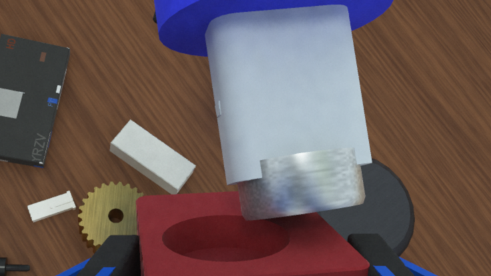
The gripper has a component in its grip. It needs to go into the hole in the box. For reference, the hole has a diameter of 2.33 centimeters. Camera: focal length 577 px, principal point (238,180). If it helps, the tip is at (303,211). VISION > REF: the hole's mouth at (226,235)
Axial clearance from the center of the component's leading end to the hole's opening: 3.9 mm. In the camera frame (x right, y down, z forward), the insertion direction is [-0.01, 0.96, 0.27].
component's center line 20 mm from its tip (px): (287,105)
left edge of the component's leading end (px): (246,220)
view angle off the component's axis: 88°
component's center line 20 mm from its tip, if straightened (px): (308,103)
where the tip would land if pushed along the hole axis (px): (303,231)
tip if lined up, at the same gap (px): (226,215)

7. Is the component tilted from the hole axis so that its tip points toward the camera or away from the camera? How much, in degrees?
18° toward

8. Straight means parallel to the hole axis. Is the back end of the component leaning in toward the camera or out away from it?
away

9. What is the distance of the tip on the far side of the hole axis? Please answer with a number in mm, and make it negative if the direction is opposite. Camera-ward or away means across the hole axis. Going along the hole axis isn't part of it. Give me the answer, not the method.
3.5

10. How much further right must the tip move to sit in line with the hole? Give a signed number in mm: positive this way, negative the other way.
-14.1

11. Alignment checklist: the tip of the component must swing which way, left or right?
left

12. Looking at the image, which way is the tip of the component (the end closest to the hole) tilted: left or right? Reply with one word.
right
